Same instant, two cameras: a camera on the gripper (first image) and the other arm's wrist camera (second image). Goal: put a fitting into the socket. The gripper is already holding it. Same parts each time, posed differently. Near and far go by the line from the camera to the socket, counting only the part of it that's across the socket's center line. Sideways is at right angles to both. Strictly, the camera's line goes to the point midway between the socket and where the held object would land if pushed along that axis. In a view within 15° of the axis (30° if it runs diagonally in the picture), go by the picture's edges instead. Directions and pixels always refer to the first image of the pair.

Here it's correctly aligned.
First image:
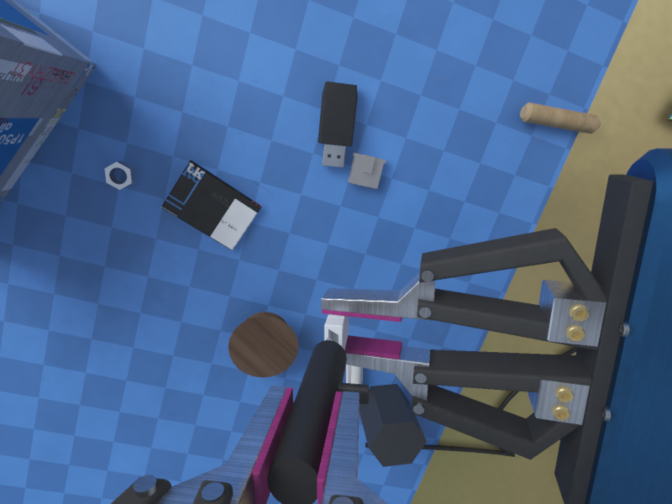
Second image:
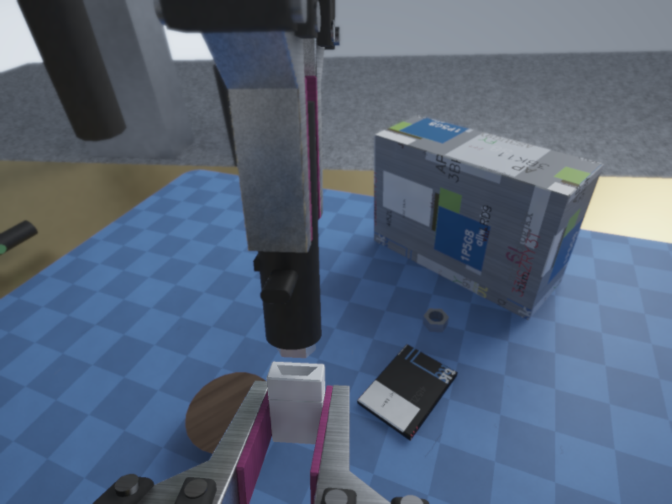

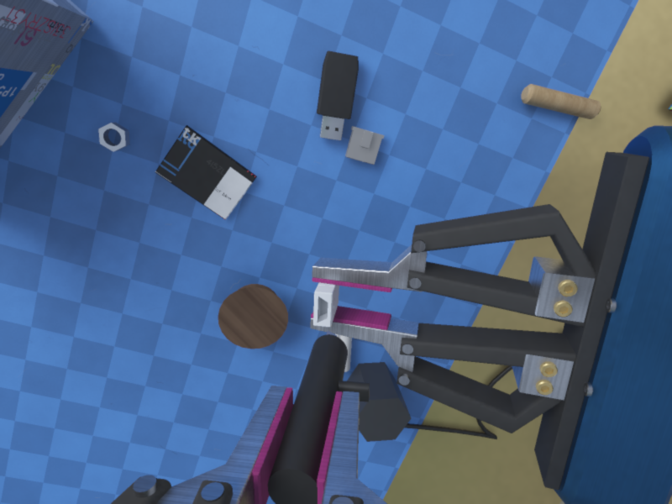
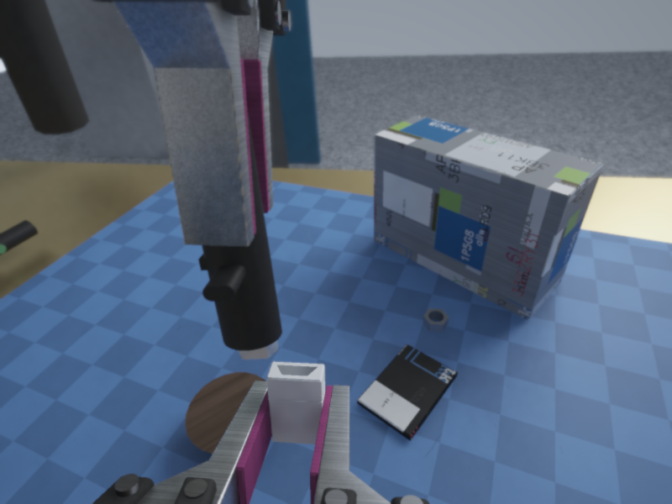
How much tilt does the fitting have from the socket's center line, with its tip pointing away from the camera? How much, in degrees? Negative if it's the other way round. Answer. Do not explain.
-4.0
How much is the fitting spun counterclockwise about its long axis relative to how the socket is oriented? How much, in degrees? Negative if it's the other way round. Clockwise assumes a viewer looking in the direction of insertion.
2.8
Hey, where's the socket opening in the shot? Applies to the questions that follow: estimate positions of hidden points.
(322, 310)
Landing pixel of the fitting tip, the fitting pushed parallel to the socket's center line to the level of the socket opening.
(335, 331)

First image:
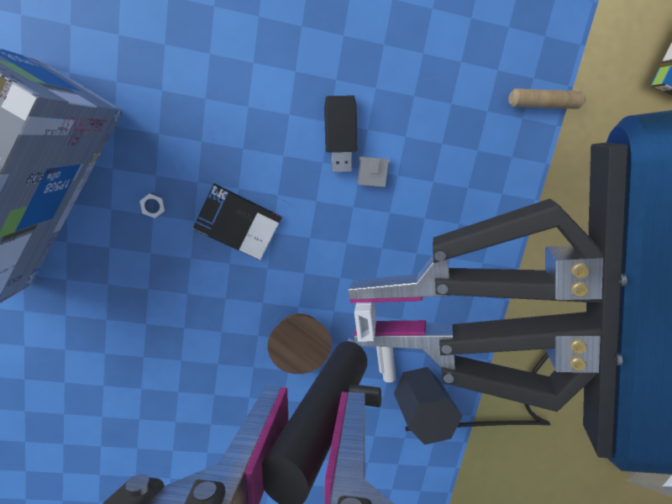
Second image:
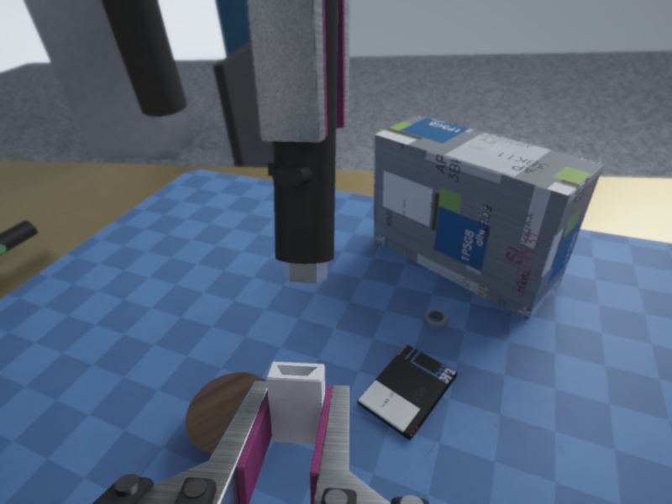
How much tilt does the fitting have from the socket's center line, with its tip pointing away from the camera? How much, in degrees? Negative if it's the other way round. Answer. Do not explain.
-2.1
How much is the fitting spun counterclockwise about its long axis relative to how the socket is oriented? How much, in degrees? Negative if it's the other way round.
-2.9
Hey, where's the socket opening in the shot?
(364, 326)
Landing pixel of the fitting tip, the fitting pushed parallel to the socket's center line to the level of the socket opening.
(360, 320)

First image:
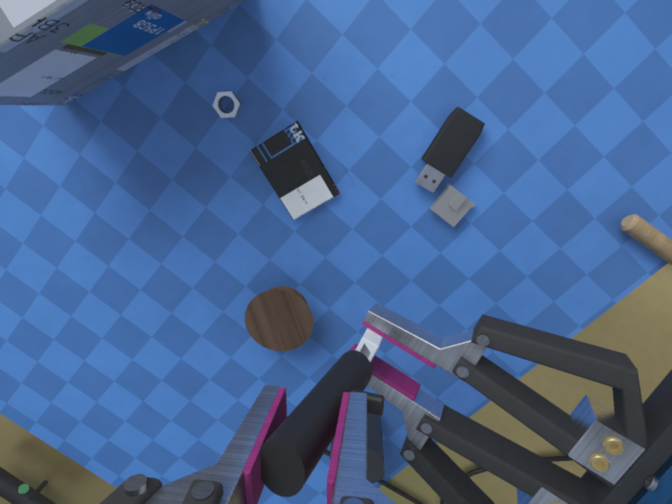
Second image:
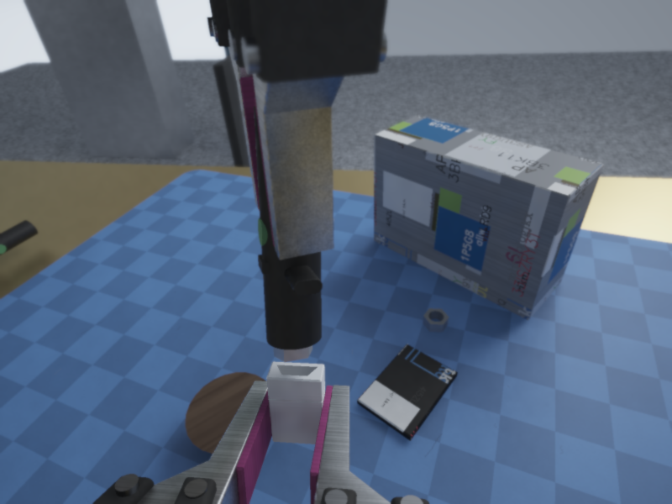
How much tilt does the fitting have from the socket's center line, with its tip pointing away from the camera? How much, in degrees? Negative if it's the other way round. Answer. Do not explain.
0.6
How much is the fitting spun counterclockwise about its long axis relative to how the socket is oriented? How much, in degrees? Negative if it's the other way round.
24.1
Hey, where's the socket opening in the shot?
(362, 357)
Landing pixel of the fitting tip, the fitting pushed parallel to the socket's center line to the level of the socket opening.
(362, 357)

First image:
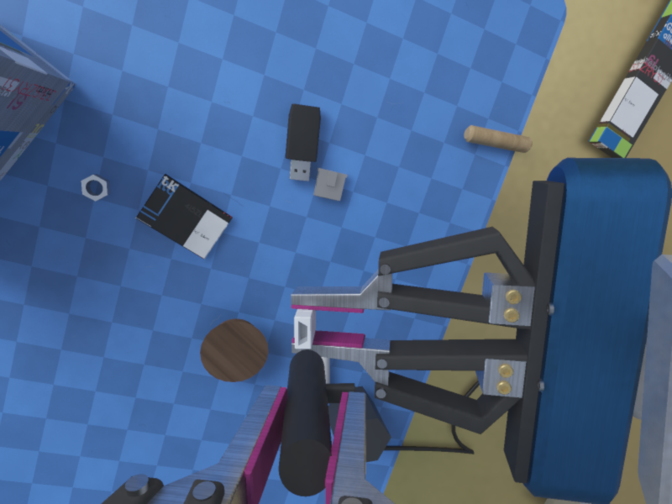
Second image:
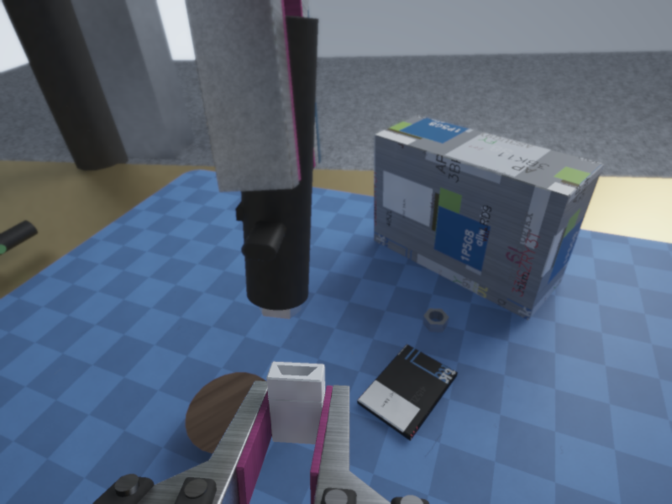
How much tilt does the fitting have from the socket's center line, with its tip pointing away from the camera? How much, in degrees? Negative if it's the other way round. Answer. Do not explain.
6.4
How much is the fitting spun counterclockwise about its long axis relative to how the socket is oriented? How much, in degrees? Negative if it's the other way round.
0.0
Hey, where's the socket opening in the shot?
(302, 333)
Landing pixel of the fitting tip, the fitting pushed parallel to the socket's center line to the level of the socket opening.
(312, 339)

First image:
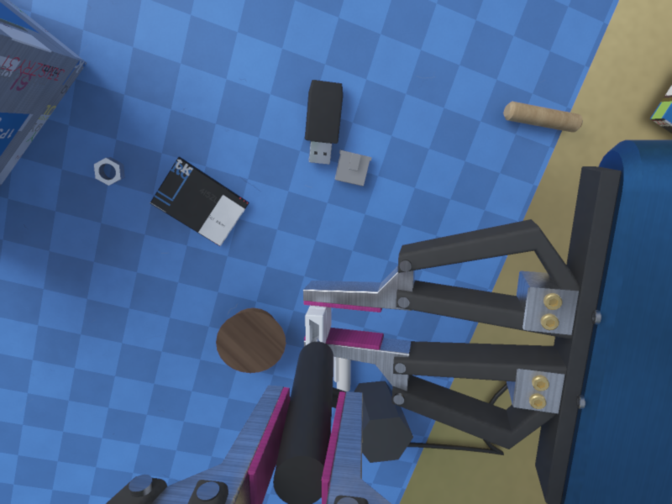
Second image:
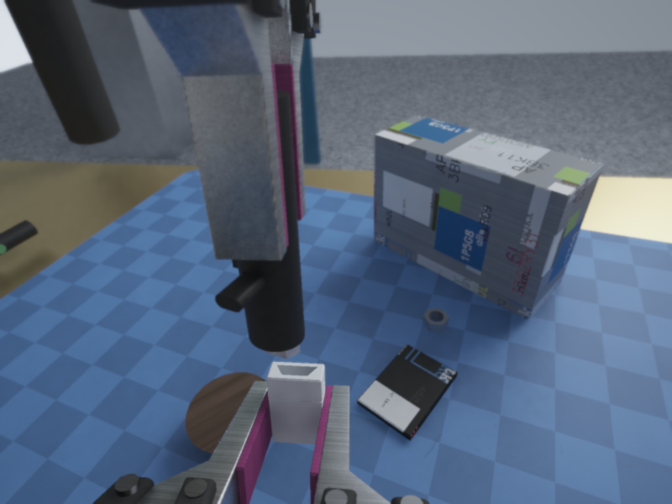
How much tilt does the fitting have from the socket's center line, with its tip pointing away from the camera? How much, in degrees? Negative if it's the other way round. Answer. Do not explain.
2.7
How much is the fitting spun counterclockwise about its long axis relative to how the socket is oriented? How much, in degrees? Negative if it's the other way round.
-19.1
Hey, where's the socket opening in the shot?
(314, 332)
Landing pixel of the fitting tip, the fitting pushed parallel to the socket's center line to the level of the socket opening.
(320, 341)
